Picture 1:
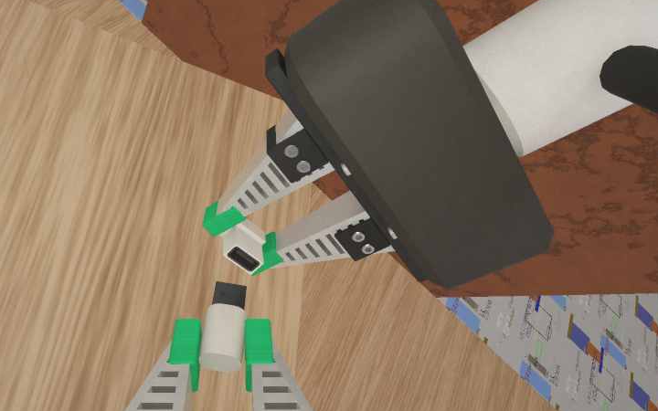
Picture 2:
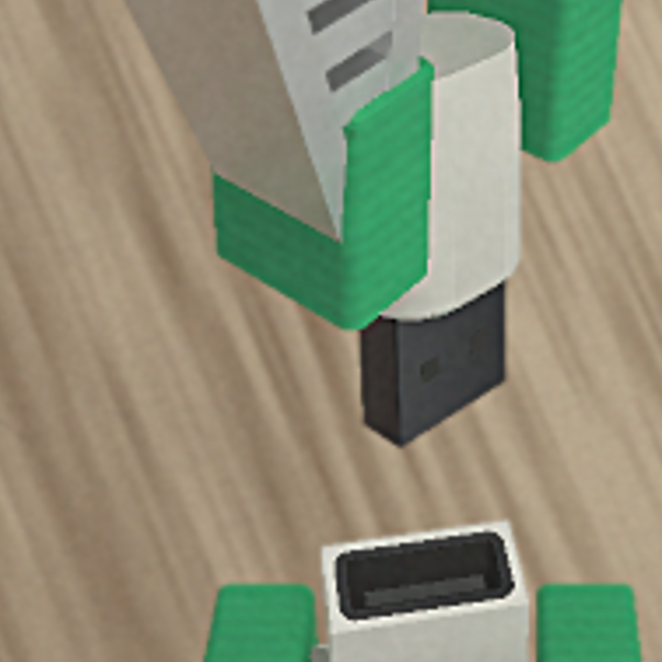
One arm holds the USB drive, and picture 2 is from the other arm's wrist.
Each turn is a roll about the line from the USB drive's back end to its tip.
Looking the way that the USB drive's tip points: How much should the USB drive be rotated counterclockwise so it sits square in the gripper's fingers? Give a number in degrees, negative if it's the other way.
7
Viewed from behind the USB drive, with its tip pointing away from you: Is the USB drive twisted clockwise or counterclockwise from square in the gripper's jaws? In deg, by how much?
clockwise, 7 degrees
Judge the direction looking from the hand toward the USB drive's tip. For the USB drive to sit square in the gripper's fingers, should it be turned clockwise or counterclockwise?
counterclockwise
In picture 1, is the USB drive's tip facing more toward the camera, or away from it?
away
